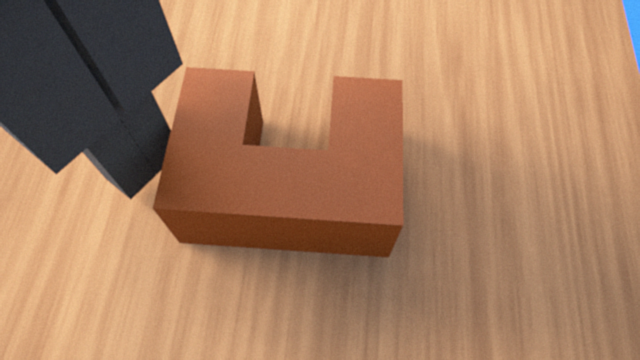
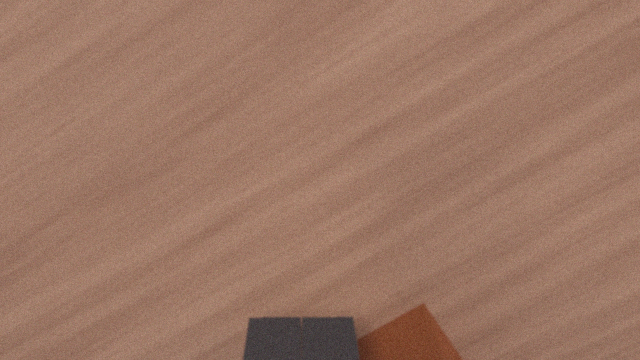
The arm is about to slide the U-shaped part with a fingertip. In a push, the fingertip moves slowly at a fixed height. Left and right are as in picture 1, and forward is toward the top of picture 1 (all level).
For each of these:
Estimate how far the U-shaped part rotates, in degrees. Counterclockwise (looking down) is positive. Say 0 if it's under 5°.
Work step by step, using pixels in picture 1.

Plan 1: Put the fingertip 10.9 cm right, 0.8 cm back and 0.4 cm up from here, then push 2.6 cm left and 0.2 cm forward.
Center of mass: [287, 170]
Path: [446, 180] to [372, 176]
Looking along the push, its line passes 0.2 cm right of the center of mass.
That leaves almost no lever to turn it.
Answer: 0
